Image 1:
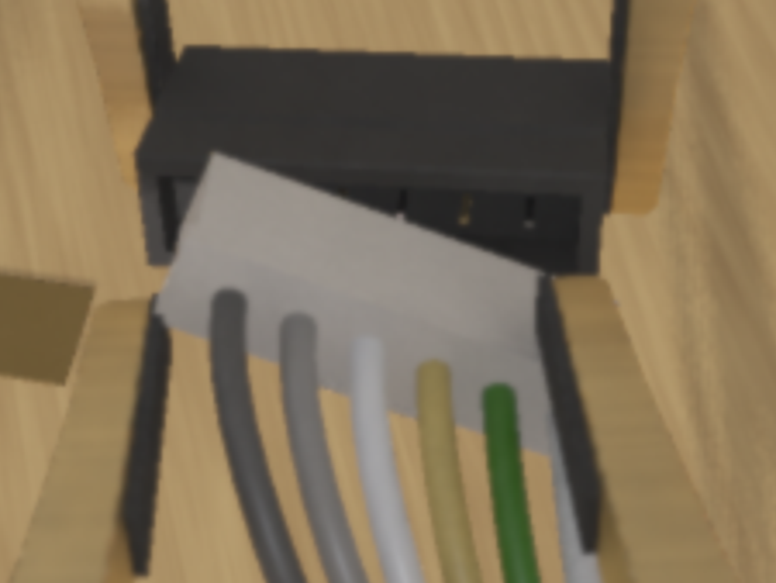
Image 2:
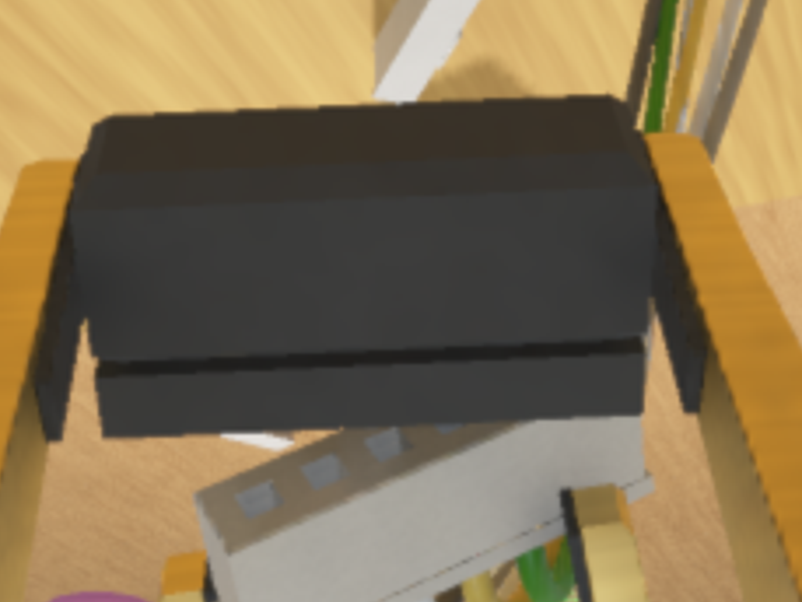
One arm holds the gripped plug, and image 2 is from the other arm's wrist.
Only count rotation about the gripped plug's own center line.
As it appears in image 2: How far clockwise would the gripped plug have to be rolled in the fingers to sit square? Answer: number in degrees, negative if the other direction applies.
25
